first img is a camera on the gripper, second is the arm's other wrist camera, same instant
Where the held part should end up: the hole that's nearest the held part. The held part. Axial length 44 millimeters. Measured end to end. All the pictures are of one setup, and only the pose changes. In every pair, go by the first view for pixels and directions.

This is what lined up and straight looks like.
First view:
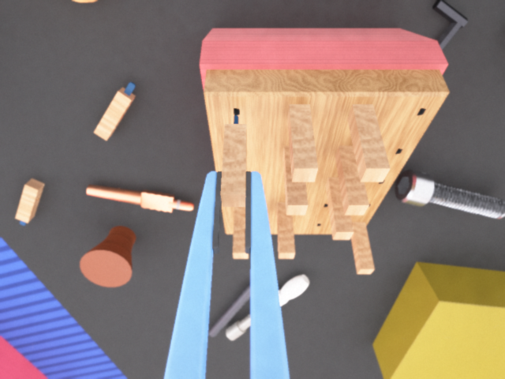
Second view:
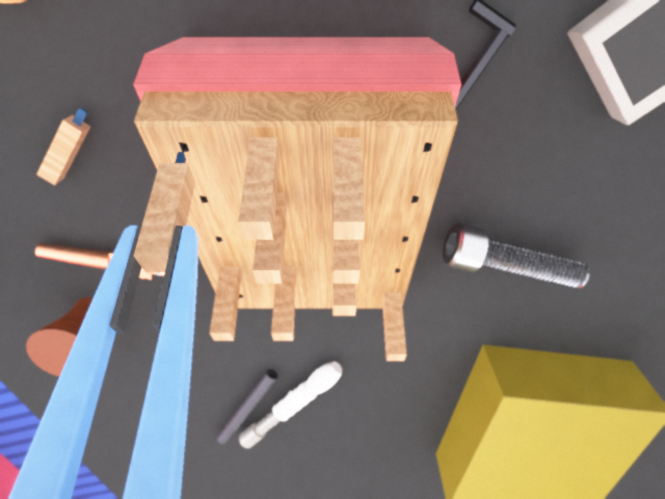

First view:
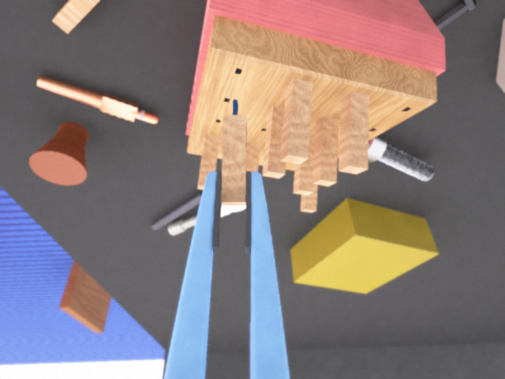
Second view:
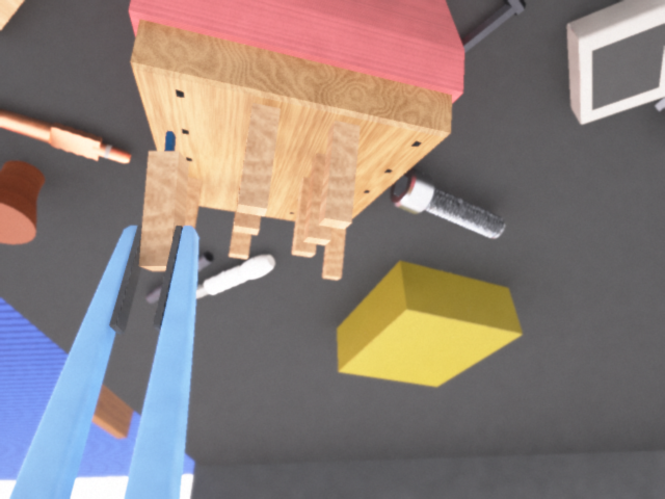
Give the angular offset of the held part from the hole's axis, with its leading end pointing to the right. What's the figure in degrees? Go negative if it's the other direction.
-5
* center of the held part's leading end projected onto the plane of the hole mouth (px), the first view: (239, 69)

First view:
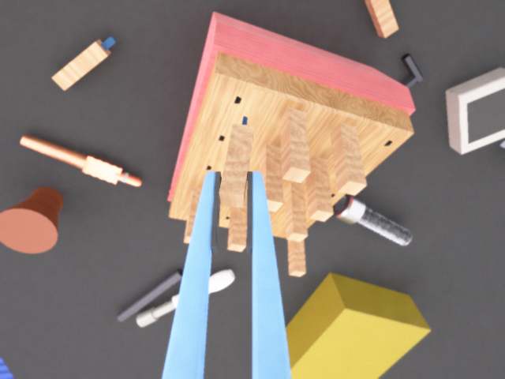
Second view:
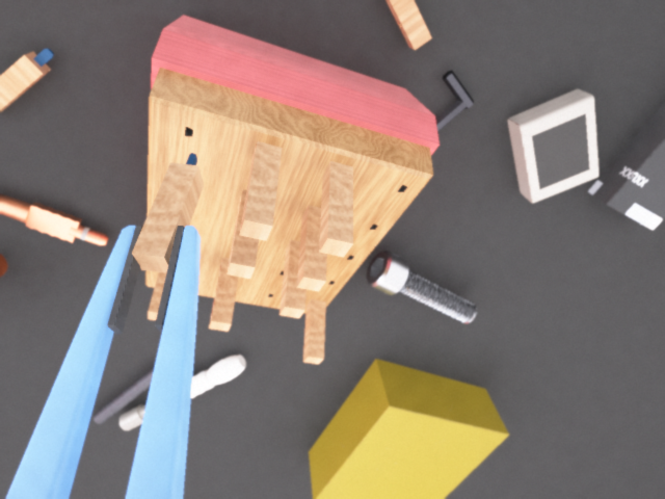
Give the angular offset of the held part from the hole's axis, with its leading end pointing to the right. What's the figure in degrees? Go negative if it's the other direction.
+5
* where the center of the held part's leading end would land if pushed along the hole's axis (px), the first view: (246, 101)
